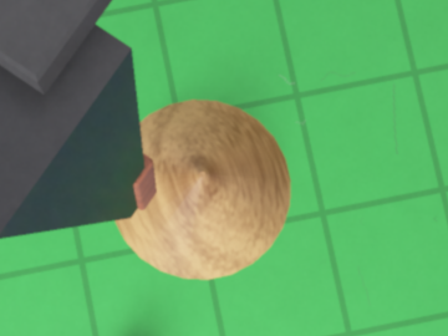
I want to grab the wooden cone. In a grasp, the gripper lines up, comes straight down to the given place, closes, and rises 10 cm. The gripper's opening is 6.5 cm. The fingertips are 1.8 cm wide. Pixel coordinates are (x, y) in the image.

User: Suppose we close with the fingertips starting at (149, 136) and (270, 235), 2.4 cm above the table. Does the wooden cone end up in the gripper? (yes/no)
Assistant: no
